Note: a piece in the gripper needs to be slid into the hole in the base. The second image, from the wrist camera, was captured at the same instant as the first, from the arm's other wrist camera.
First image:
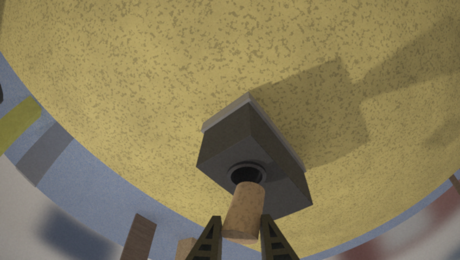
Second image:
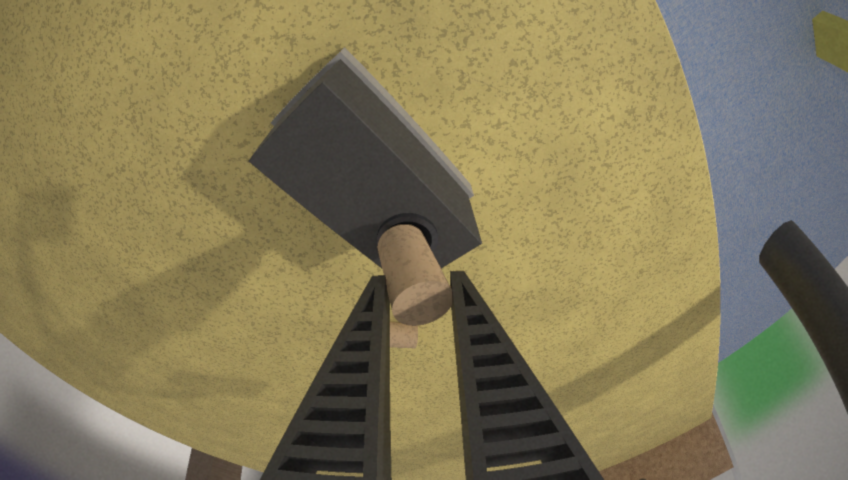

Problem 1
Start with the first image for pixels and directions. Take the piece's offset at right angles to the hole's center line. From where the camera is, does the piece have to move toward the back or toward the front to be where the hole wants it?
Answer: front

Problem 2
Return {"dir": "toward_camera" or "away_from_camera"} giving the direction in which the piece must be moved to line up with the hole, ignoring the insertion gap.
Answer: {"dir": "toward_camera"}

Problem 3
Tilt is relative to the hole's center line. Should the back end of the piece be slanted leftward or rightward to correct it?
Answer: It should be slanted rightward.

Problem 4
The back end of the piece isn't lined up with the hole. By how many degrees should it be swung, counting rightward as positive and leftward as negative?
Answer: +12°

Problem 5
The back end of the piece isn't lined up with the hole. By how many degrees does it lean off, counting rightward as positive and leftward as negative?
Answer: -12°

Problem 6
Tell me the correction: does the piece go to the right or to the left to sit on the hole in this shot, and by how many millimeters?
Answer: To the left, 2 millimeters

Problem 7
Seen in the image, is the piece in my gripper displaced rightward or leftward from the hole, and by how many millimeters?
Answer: Rightward, 2 mm

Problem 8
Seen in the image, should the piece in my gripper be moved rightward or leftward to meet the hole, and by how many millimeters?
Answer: Leftward, 2 mm

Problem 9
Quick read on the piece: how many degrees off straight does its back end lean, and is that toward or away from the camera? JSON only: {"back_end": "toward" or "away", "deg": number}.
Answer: {"back_end": "away", "deg": 2}
